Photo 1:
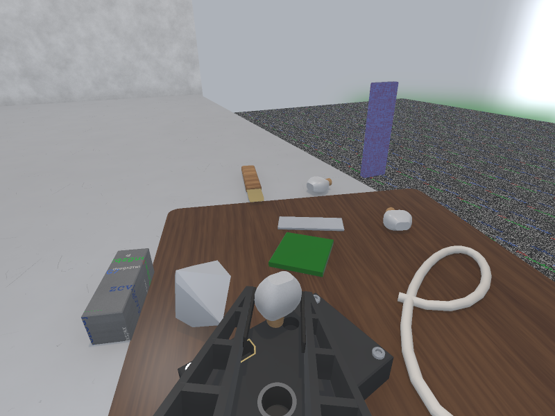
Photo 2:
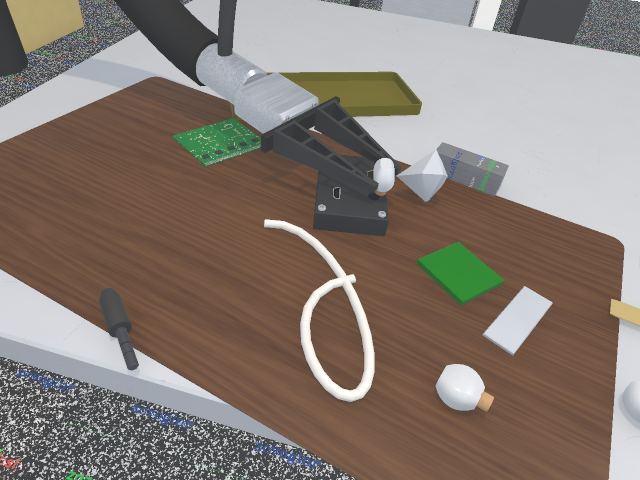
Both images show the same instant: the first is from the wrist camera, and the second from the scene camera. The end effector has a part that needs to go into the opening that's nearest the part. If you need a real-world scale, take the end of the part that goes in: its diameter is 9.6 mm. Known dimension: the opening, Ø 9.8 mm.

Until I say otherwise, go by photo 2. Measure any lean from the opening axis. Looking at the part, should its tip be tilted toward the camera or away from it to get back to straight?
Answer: toward
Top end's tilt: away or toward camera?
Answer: toward
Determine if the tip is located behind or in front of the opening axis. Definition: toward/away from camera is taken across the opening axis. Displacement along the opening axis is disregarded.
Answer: behind
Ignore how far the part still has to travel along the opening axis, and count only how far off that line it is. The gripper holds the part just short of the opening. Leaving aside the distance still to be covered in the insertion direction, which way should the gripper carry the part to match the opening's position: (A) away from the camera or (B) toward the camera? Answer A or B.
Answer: B
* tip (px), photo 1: (275, 321)
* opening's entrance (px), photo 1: (290, 323)
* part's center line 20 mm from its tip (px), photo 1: (278, 294)
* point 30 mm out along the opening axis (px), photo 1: (291, 282)
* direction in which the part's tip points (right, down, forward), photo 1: [-0.10, 0.91, 0.41]
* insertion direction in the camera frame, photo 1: [0.01, 0.89, 0.45]
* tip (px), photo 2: (380, 192)
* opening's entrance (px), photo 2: (373, 196)
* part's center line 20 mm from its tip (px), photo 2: (384, 173)
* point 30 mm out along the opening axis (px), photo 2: (379, 166)
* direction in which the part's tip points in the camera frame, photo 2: [-0.05, 0.67, 0.74]
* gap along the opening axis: 0.0007 m
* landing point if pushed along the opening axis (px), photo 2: (380, 192)
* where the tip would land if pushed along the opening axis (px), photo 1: (275, 322)
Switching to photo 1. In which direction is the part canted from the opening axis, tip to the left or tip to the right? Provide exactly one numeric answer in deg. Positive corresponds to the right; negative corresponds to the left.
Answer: -7
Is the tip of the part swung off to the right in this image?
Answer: No.
